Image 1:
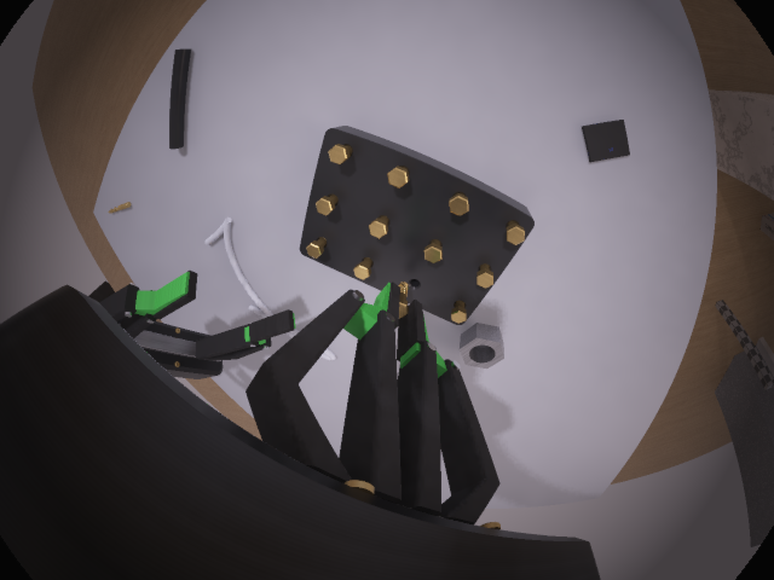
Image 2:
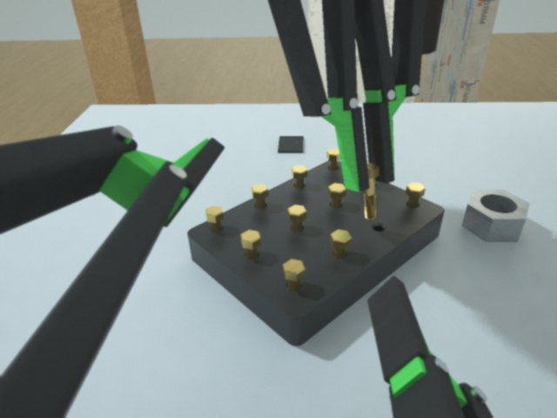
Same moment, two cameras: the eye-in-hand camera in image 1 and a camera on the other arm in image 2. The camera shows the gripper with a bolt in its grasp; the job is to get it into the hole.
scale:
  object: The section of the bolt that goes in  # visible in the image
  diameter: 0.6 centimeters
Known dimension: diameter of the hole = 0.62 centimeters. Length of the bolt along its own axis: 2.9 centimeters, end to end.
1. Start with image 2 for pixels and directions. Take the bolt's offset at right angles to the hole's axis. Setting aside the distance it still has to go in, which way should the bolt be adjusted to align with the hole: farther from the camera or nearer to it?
Farther

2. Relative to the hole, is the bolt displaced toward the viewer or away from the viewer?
Toward the viewer

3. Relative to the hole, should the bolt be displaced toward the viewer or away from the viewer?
Away from the viewer

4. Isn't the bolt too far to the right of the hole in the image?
No

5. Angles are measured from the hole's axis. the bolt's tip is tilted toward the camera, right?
yes

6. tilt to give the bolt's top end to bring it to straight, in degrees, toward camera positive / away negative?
+8.8°

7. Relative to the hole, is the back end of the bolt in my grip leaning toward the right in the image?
No

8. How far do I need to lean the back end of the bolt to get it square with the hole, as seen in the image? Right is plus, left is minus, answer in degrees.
7.9°
